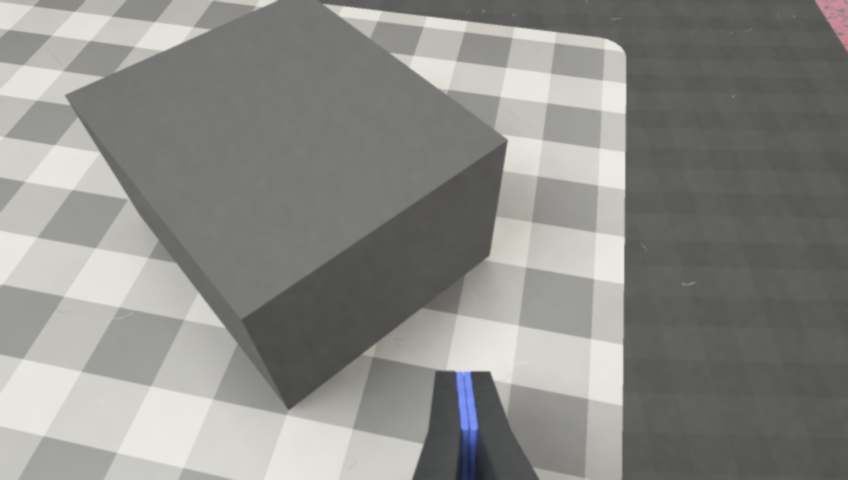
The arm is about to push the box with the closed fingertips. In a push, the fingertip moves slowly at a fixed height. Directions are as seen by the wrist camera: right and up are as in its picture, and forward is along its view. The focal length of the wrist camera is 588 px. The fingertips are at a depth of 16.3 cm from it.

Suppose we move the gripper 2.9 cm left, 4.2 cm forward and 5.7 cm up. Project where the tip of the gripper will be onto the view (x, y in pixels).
(369, 209)

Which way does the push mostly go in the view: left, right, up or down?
up

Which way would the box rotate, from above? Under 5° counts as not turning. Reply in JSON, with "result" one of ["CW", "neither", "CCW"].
{"result": "CCW"}
